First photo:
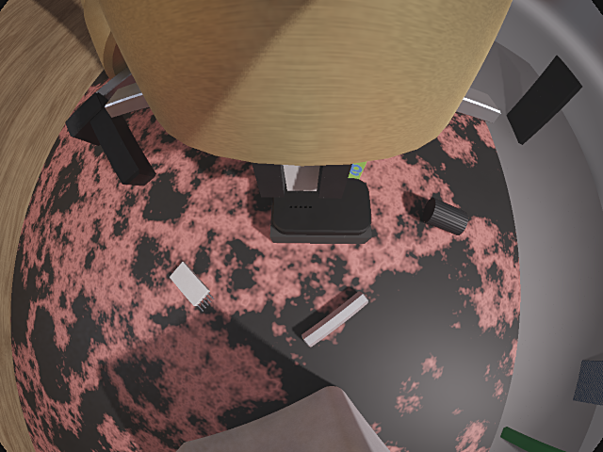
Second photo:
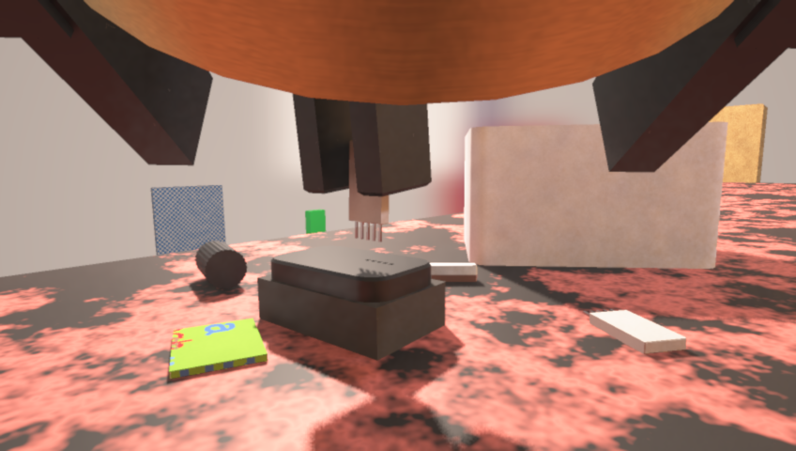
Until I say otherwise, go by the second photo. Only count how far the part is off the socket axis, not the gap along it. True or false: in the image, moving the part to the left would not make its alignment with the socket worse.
False

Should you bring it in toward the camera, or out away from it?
Out away from it

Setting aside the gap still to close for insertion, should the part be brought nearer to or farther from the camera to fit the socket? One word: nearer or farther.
farther

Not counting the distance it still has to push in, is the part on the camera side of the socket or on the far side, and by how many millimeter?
On the camera side, 2.9 mm.
